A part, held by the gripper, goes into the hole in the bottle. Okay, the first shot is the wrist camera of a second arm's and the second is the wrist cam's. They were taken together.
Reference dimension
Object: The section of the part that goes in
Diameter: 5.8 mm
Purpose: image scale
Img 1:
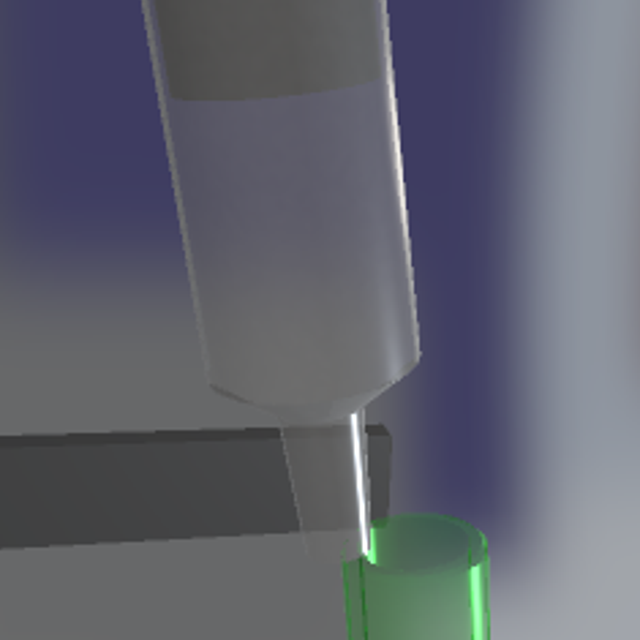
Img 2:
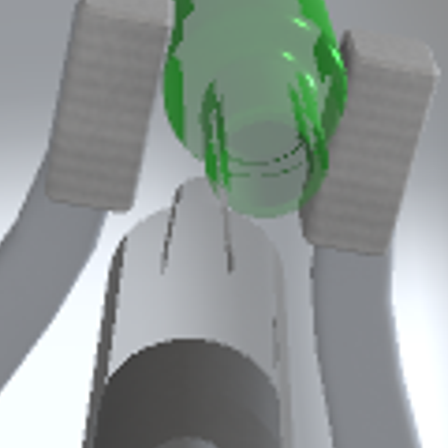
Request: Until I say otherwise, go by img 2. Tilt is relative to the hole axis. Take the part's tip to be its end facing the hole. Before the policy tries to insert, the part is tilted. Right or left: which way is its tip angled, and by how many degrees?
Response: Right, 3 degrees
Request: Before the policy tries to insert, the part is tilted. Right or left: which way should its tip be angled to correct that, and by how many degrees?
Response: Left, 3 degrees
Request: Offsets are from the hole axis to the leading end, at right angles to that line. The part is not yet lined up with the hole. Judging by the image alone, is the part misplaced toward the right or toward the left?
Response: Toward the left
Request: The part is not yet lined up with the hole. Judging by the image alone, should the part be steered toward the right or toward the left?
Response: Toward the right
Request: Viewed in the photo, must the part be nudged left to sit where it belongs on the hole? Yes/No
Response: No
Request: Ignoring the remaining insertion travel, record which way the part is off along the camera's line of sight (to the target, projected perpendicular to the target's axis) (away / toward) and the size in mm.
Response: Away, 1.8 mm
